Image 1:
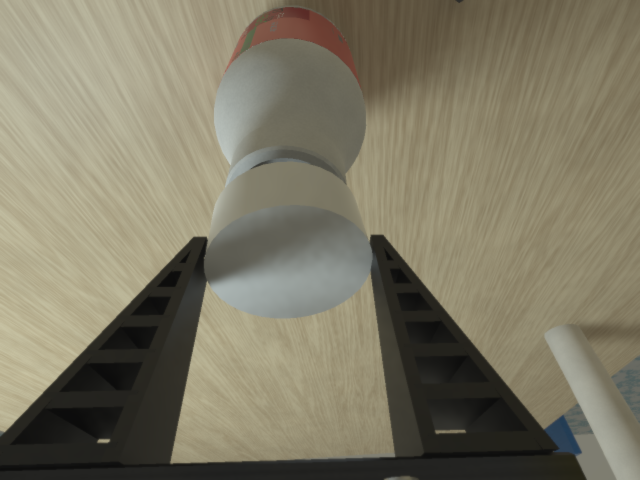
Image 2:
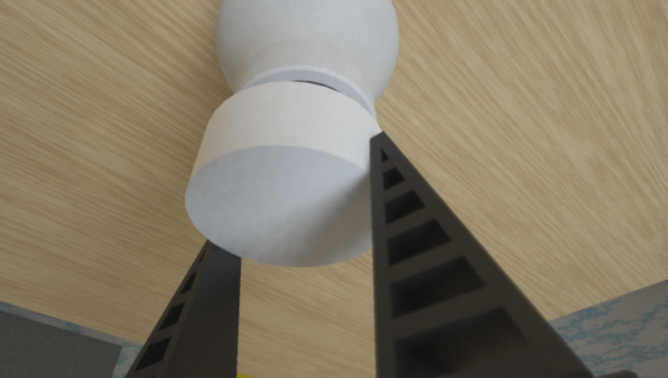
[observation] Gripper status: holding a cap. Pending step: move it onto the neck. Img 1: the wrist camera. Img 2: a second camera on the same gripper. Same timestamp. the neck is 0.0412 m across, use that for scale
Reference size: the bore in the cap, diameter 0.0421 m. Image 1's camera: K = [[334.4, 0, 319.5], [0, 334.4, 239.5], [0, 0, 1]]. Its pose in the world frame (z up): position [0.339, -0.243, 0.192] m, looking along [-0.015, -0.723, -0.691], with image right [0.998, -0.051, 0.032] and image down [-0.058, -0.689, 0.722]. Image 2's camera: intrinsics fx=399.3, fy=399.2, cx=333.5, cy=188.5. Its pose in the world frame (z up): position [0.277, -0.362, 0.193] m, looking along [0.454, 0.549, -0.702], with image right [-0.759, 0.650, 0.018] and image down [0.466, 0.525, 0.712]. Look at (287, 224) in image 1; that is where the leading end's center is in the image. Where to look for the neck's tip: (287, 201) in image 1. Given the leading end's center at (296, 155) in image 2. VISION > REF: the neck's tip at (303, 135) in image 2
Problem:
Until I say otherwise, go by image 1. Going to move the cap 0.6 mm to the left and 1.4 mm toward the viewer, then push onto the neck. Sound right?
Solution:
Not yet. Tilt the cap's tail end 4° to the left and 3° away from the viewer, pivoting on its leading end. Then make that move, and slide it straight on.
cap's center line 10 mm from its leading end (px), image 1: (289, 246)
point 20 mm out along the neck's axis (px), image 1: (284, 245)
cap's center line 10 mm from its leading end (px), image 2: (293, 185)
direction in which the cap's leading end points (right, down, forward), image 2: [0.02, -0.77, 0.64]
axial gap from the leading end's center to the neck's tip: 9.8 mm
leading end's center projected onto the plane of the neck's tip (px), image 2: (298, 132)
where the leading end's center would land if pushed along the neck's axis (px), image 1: (288, 204)
